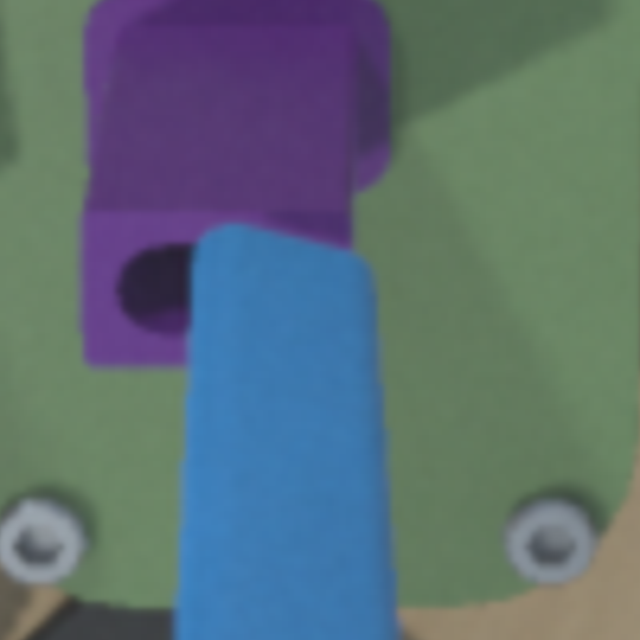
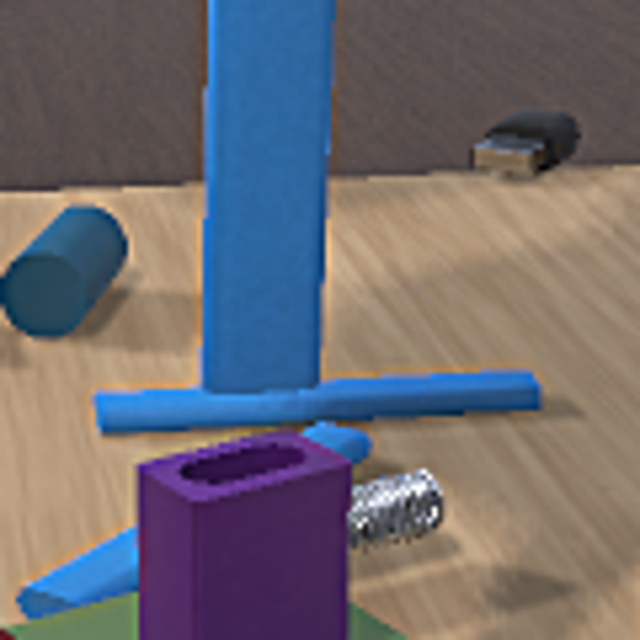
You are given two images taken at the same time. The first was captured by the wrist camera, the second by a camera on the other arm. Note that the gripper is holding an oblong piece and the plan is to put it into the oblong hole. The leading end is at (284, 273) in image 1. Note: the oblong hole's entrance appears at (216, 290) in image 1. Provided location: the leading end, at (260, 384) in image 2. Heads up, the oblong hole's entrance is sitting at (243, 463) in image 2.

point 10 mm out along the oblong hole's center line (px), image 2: (243, 339)
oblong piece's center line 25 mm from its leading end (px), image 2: (270, 62)
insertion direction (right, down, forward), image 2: [0.00, 0.93, 0.36]
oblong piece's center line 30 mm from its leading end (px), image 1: (288, 603)
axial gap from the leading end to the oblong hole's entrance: 4.6 mm
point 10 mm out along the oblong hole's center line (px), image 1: (206, 384)

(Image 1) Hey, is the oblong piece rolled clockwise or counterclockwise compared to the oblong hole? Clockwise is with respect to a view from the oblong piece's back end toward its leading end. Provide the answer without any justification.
clockwise

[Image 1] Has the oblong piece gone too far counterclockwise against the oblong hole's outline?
No
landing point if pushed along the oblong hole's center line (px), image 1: (287, 232)
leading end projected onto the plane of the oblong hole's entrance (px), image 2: (260, 440)

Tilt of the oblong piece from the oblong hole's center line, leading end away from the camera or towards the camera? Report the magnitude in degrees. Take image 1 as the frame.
away, 0.3°

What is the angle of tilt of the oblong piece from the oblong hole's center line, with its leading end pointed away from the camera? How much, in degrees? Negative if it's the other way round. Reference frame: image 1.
0.3

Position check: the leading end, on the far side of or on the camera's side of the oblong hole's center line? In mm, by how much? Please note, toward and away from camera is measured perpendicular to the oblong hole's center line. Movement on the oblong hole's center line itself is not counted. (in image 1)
camera's side, 3.6 mm

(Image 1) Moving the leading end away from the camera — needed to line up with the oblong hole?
yes
